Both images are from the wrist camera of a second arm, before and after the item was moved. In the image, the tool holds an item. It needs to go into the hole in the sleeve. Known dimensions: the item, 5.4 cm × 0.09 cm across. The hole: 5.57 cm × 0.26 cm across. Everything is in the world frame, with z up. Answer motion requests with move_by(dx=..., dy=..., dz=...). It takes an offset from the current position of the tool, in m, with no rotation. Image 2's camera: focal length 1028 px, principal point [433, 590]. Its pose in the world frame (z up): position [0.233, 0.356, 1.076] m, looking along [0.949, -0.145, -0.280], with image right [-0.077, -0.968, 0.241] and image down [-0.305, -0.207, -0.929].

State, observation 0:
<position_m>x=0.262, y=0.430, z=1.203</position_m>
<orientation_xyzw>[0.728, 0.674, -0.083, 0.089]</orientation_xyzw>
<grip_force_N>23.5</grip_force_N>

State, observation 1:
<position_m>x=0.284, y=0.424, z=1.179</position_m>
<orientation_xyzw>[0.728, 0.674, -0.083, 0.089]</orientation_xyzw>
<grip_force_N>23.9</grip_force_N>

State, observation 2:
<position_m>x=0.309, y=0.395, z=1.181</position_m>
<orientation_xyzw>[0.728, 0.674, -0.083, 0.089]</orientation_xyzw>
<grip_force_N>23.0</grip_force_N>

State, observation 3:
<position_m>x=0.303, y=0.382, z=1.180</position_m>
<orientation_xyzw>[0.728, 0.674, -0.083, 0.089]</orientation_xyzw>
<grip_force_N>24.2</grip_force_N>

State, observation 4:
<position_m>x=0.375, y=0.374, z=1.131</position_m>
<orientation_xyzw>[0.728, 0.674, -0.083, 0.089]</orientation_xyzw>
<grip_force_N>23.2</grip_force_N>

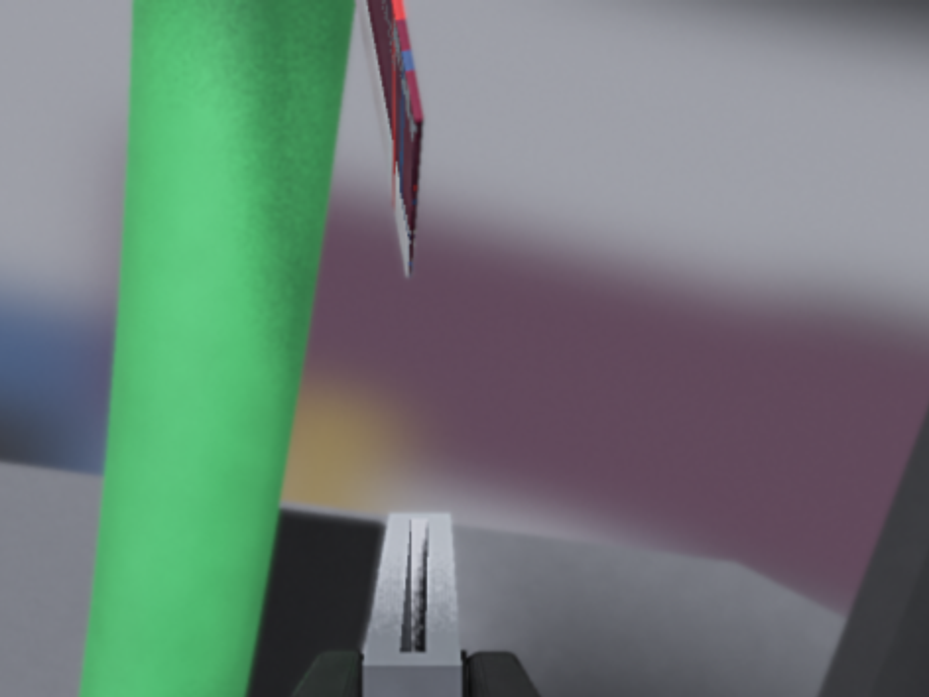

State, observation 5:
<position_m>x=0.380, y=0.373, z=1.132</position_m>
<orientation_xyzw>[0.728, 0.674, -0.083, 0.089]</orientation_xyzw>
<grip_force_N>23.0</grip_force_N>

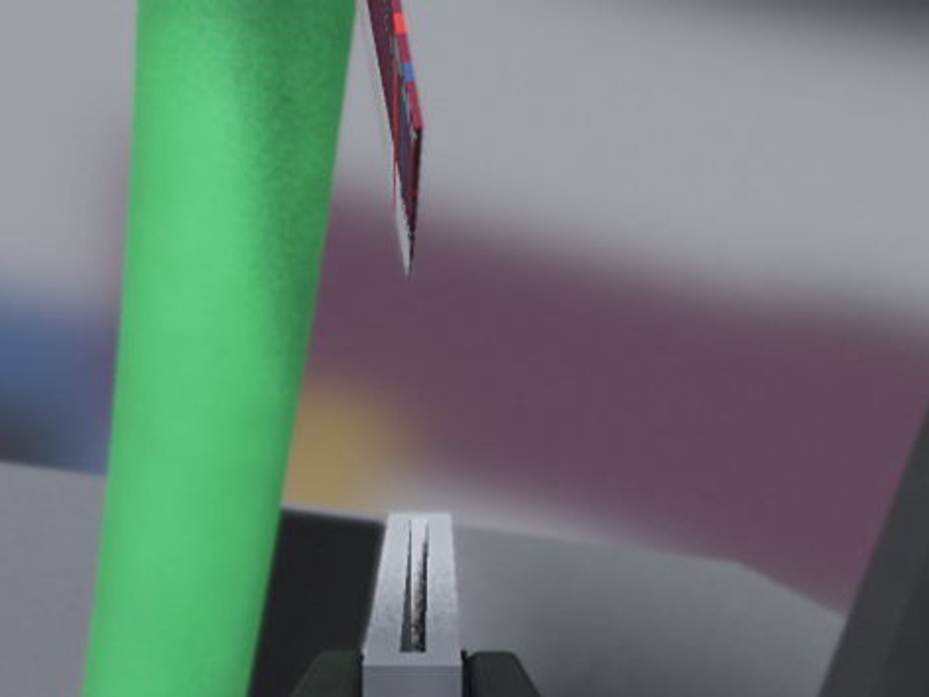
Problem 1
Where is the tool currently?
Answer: x=0.380, y=0.373, z=1.132
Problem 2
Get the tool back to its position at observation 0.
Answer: move_by(dx=-0.118, dy=0.057, dz=0.071)
